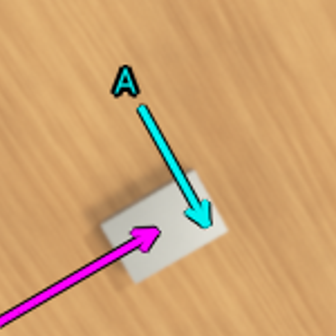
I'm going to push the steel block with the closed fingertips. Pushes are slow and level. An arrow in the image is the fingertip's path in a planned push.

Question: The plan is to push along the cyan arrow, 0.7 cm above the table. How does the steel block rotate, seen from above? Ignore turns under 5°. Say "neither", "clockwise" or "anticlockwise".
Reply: clockwise
